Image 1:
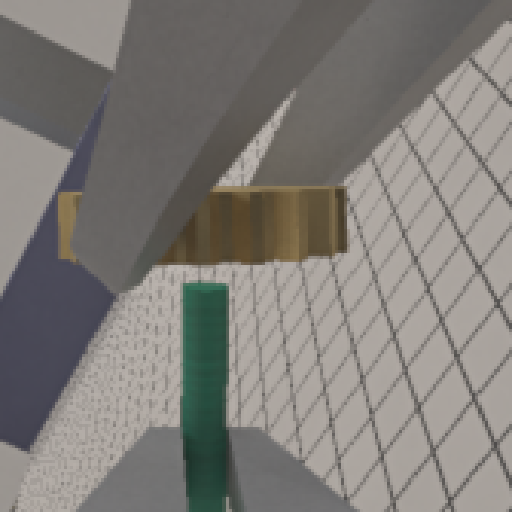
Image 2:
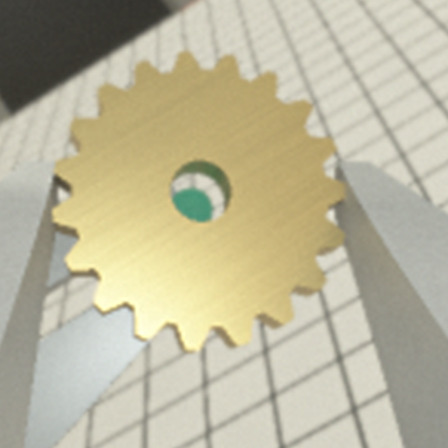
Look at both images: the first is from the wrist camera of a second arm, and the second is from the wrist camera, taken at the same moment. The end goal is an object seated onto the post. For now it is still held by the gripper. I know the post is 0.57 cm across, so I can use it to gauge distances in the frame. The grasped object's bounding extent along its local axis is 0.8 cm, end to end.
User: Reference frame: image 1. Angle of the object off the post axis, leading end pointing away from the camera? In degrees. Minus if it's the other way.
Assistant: -3
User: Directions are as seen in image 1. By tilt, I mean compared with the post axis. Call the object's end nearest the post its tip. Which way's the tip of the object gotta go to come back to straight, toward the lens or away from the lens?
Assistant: Away
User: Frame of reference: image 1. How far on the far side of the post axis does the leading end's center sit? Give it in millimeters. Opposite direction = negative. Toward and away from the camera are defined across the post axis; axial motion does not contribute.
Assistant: 0.4
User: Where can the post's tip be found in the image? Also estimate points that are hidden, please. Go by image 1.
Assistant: (204, 286)
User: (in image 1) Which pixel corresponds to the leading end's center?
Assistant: (203, 252)
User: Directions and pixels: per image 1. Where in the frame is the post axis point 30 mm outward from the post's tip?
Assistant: (205, 35)
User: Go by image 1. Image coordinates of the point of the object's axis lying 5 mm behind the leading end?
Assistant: (202, 211)
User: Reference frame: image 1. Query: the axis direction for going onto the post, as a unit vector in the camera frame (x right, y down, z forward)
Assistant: [0.00, 1.00, 0.08]
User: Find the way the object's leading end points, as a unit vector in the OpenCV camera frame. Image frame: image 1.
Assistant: [0.03, 1.00, 0.02]
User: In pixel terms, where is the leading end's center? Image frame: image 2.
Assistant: (194, 202)
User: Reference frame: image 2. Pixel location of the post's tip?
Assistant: (191, 210)
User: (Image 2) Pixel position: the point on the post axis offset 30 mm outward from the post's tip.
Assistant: (206, 172)
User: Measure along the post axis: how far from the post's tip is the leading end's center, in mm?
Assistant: 4.0 mm
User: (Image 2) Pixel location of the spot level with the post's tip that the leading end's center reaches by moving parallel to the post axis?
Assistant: (193, 206)
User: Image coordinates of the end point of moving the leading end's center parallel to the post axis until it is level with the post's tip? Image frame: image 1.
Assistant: (202, 285)
